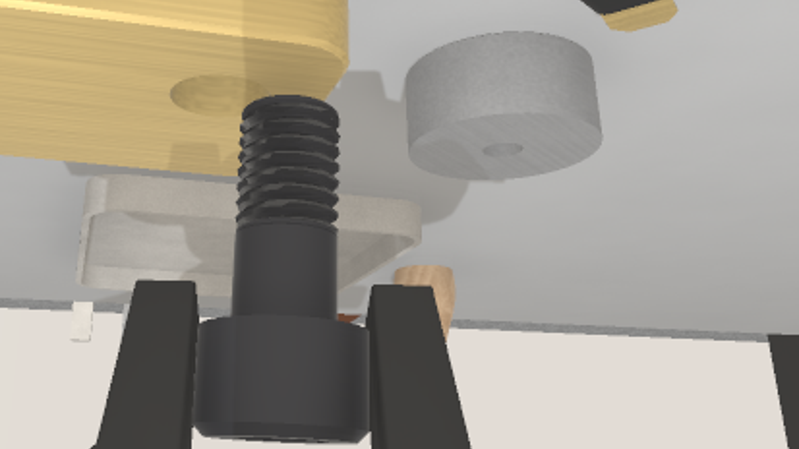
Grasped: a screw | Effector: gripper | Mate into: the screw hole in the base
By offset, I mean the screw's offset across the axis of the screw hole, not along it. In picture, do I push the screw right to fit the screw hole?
No
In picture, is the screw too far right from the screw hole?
Yes
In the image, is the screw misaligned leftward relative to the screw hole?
No
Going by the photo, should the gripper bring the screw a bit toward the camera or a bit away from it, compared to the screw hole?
A bit away from the camera, 7.7 mm.
